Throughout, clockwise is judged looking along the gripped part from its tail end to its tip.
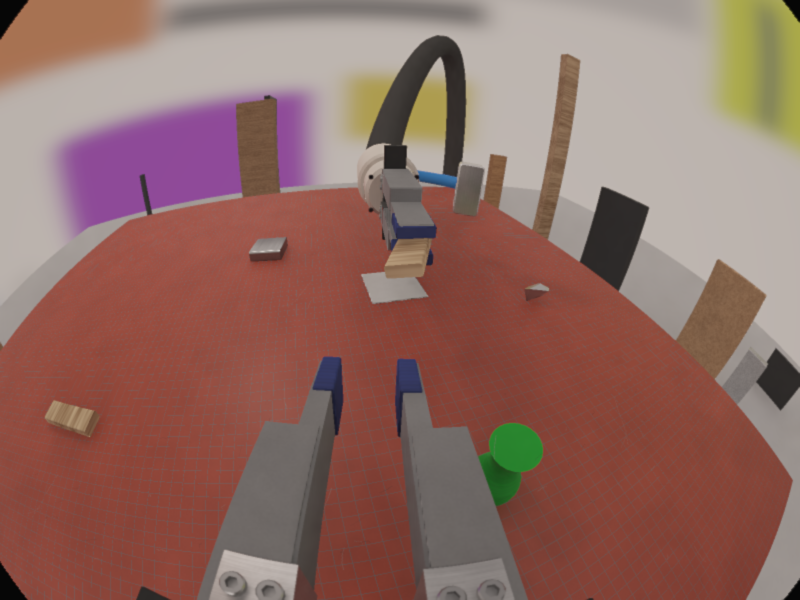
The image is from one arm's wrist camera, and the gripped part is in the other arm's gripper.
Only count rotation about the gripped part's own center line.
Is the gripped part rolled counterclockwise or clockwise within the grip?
Clockwise
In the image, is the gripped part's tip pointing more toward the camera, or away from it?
Toward
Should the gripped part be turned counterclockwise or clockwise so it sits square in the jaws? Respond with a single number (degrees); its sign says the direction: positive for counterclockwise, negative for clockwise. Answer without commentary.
13
